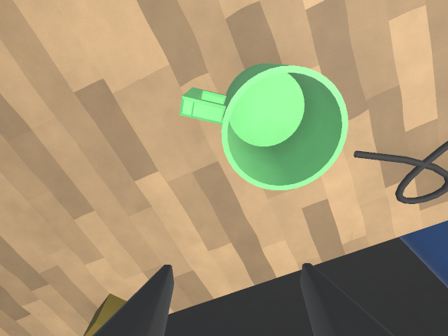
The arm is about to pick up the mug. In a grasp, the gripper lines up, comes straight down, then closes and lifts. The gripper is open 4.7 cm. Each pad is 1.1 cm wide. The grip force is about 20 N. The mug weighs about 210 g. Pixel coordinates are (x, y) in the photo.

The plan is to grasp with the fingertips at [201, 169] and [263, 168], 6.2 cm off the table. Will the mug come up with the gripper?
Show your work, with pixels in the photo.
Way in: a finger hits the mug at [269, 183].
Answer: No.
